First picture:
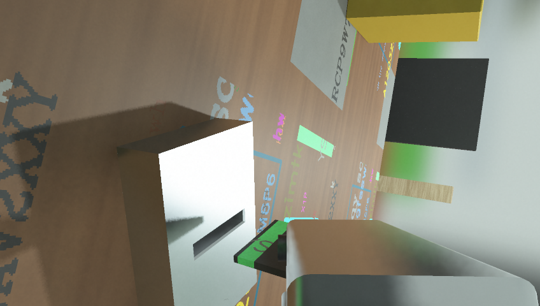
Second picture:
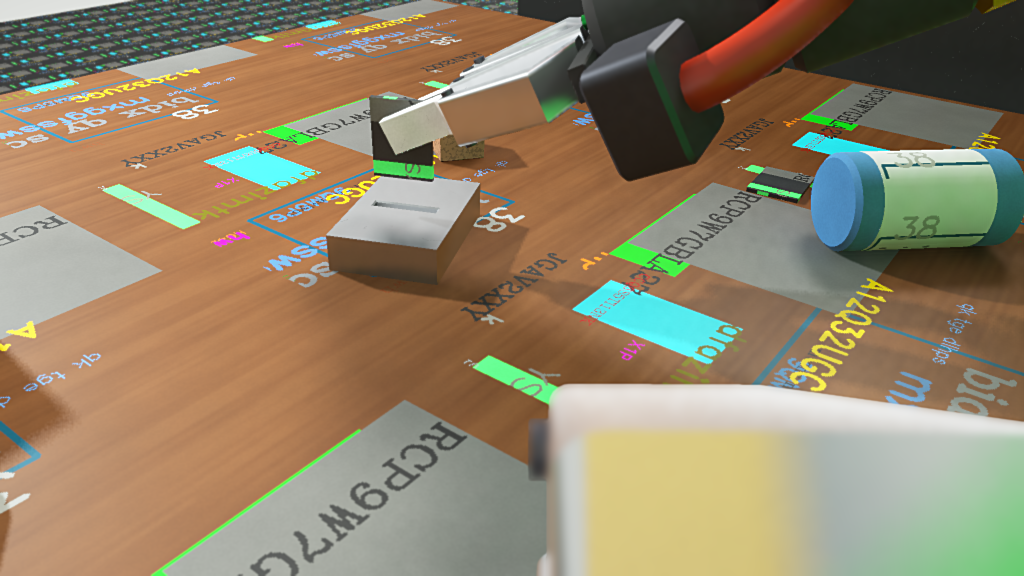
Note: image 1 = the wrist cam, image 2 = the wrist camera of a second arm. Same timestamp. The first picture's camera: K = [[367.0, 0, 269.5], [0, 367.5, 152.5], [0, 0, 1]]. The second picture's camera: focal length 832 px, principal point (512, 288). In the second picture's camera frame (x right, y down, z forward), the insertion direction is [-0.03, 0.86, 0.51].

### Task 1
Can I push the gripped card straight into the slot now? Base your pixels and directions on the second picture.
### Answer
No. Move the gripped card 1.1 mm away from the camera. Then push it straight in.
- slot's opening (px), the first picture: (221, 231)
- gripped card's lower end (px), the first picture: (255, 238)
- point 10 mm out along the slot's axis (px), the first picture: (248, 239)
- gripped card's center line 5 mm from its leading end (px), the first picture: (270, 242)
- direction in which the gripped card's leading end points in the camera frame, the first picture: [-0.88, -0.12, 0.47]
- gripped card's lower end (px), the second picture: (404, 178)
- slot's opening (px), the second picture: (405, 206)
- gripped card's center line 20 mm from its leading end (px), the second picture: (401, 129)
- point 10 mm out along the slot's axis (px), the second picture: (404, 183)
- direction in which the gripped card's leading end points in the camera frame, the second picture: [-0.02, 0.86, 0.51]
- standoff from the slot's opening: 12.8 mm
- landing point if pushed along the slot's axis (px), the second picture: (405, 207)
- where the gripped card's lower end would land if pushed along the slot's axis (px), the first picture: (221, 229)

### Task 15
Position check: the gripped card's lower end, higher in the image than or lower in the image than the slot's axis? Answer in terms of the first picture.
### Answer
higher
